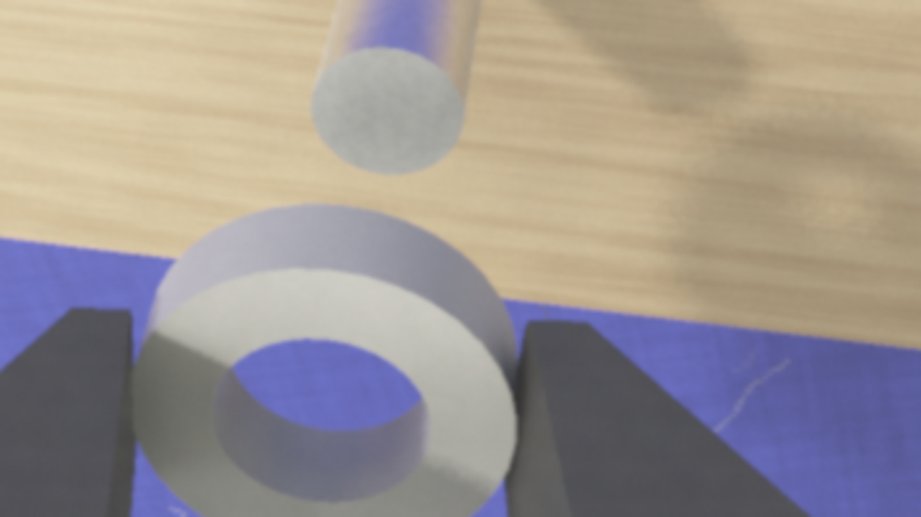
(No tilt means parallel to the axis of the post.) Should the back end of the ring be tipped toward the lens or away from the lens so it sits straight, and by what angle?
Away from the lens, 3°

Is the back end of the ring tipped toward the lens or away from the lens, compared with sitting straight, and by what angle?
Toward the lens, 3°

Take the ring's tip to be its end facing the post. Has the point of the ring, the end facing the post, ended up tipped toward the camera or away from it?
Away from it

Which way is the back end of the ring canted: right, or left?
It's canted right.

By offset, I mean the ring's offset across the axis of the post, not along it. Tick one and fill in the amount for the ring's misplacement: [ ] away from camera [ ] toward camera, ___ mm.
Away from camera, 5 mm
